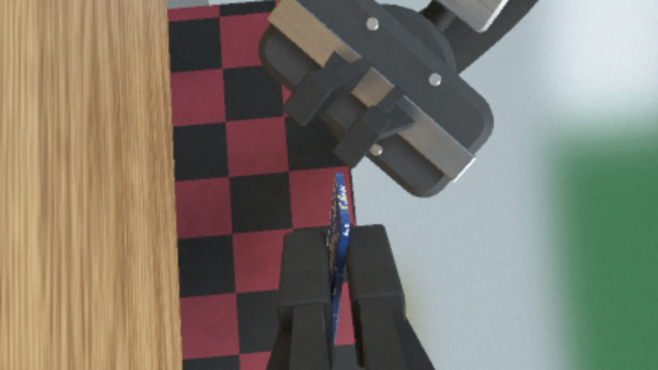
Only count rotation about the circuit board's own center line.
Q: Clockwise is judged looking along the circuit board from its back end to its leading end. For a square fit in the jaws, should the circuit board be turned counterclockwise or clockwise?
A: counterclockwise
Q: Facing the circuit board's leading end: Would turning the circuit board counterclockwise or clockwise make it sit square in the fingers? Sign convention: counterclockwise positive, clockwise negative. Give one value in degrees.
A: -11
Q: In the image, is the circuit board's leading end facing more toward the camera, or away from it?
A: away
